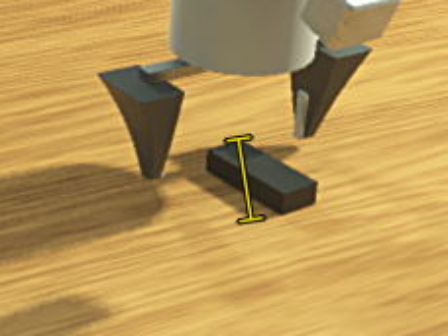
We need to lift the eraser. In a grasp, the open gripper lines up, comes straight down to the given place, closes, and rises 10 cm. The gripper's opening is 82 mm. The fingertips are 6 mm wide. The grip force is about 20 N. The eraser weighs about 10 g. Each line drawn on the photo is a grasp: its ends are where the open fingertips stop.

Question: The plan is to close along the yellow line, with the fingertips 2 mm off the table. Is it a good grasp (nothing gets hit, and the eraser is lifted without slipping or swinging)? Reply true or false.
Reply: true
